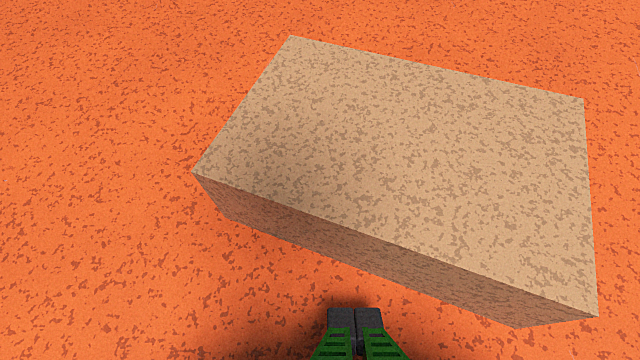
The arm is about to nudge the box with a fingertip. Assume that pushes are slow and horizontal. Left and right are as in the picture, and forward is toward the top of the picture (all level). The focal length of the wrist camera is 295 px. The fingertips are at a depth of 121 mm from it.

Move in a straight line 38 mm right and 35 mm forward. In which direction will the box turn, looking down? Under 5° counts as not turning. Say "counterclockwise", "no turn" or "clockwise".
counterclockwise

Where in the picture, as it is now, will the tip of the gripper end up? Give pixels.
[431, 233]

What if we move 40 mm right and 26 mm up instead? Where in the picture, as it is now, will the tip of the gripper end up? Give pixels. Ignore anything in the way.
[479, 307]

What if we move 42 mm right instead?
[457, 315]

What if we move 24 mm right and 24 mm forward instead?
[403, 256]

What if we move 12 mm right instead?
[382, 315]
